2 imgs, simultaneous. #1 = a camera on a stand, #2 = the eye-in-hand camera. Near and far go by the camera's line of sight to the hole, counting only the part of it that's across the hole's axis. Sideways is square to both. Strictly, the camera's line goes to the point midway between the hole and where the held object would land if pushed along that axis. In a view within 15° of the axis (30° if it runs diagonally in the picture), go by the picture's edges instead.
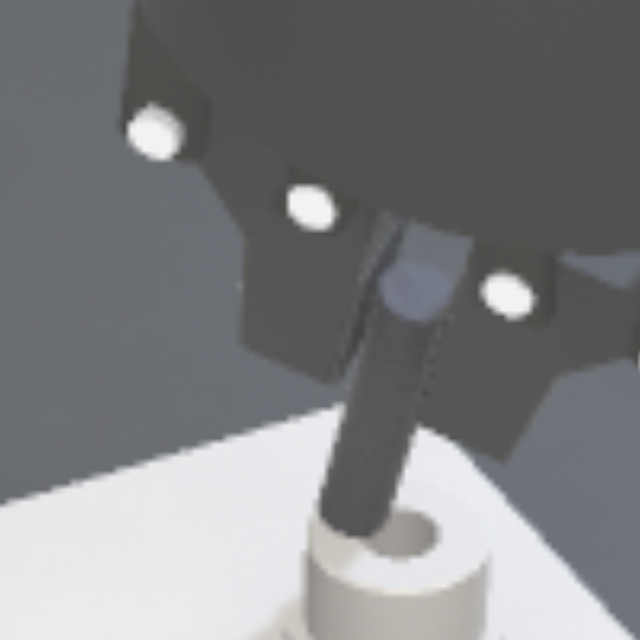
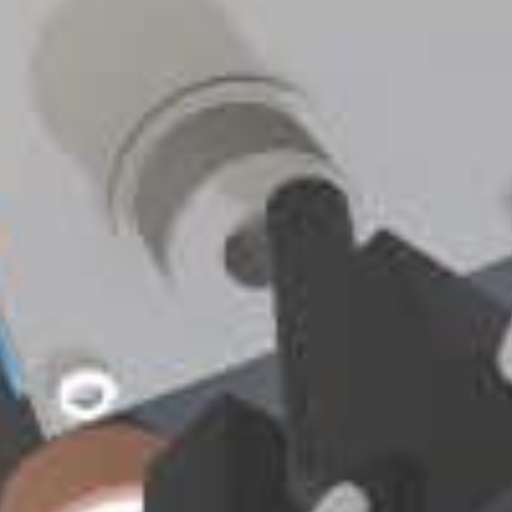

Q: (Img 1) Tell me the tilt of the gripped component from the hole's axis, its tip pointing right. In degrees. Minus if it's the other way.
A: -9
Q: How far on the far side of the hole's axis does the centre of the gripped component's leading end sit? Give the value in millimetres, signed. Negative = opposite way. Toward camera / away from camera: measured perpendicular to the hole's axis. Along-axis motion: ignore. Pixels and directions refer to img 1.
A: 2
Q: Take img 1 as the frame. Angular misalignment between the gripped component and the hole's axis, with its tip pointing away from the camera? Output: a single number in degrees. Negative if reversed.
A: 14
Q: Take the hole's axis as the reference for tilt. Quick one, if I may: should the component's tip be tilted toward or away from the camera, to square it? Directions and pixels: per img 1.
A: Toward
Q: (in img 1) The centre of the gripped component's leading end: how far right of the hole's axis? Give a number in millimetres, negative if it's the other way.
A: -5
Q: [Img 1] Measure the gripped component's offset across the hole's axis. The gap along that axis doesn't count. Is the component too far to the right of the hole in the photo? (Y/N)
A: N
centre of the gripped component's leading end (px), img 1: (353, 508)
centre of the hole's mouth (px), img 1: (398, 533)
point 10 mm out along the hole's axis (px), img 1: (401, 451)
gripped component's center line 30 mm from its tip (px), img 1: (412, 311)
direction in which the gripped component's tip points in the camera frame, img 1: [-0.23, 0.55, 0.80]
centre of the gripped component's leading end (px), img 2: (307, 211)
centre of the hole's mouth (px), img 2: (267, 248)
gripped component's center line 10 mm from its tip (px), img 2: (317, 283)
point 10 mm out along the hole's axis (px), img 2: (309, 308)
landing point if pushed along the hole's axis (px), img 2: (301, 203)
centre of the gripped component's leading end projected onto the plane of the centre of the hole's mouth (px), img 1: (353, 520)
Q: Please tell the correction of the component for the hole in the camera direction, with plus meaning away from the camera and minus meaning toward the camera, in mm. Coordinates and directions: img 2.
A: +2 mm
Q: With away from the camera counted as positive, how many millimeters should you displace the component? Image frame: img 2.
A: 2 mm
